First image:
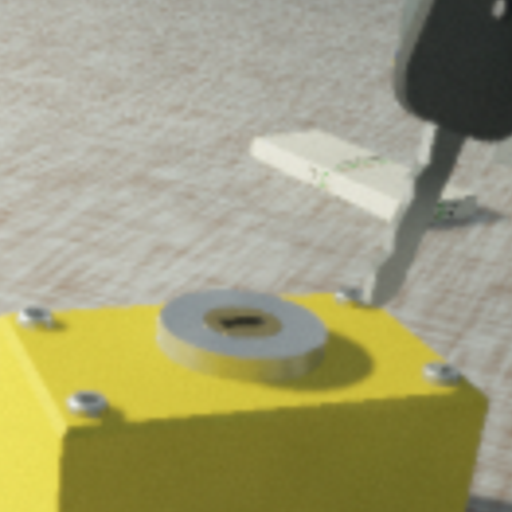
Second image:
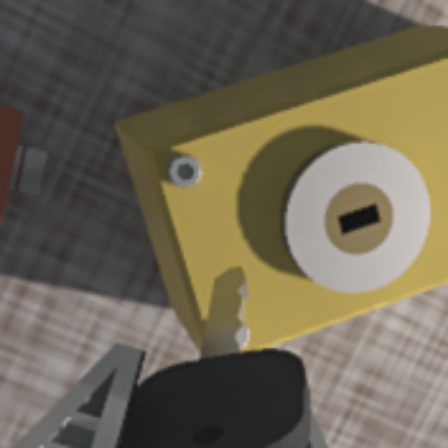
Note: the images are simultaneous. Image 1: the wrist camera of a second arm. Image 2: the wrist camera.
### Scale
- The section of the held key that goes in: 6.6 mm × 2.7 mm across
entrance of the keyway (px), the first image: x=242, y=322
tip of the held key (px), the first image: x=370, y=304
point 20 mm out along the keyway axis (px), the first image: x=257, y=201
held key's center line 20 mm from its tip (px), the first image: x=420, y=189
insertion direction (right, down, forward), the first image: [-0.05, 0.89, 0.45]
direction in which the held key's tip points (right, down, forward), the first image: [-0.34, 0.91, 0.25]
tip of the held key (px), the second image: x=236, y=274
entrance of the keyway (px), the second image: x=359, y=218
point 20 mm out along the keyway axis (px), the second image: x=404, y=245
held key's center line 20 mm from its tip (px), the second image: x=228, y=332
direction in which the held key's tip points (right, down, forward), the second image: [0.06, -0.42, 0.90]
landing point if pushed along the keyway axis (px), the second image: x=236, y=273
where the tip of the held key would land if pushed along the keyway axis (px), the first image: x=369, y=307

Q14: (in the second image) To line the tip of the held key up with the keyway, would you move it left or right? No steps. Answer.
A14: right

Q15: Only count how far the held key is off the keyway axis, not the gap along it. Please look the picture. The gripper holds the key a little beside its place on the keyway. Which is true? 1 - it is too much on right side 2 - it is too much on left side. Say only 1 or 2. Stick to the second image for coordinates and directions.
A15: 2

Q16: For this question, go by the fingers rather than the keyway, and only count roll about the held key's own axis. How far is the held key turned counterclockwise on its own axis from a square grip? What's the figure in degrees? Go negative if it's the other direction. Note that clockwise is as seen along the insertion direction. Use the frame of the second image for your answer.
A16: 30.6

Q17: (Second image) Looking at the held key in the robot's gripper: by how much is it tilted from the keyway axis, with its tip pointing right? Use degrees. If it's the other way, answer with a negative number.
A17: 17.1

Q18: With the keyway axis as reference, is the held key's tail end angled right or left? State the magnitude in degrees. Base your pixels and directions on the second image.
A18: 17.1° left

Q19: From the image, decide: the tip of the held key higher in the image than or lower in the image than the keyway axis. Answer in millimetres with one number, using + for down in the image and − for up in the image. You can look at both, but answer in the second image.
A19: 8

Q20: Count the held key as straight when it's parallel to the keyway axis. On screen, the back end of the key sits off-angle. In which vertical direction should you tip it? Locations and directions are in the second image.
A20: Up

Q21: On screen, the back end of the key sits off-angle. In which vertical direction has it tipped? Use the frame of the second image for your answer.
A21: Down
